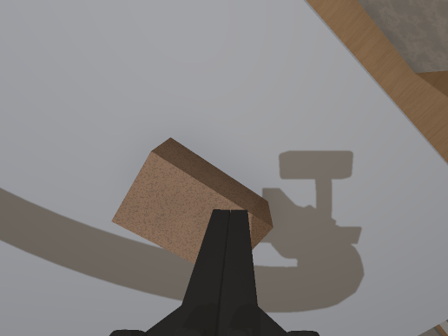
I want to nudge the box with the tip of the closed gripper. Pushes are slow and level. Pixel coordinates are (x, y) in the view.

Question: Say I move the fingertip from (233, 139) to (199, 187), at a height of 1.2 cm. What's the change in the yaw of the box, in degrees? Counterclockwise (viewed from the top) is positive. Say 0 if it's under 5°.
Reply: 20
